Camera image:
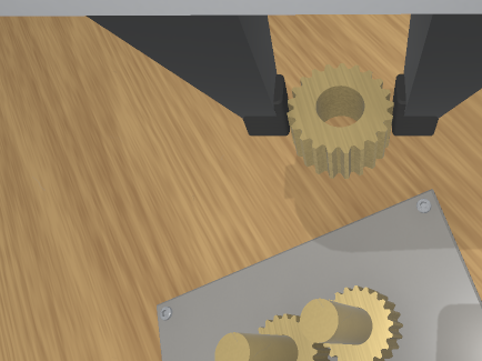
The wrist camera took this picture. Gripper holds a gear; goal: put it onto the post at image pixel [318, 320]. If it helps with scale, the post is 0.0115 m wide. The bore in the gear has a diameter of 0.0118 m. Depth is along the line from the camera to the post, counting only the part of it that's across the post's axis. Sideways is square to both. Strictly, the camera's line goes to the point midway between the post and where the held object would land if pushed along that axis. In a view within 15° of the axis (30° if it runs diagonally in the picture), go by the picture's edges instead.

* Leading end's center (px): [341, 134]
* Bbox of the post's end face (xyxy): [299, 298, 338, 342]
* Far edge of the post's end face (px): [303, 308]
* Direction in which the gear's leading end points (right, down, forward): [0.02, 0.49, 0.87]
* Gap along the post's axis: 21.1 mm
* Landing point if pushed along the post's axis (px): [364, 161]
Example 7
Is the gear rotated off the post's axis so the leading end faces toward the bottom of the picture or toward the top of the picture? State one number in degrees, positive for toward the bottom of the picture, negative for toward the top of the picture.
+14
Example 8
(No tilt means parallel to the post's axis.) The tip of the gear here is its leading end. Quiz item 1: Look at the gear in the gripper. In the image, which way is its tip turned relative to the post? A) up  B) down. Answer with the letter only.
B
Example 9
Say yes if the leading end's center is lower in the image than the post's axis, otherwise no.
No
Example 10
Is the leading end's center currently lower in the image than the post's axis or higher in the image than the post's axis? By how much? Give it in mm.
Higher, 45.3 mm
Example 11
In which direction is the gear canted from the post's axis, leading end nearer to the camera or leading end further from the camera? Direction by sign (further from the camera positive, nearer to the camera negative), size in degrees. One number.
+13
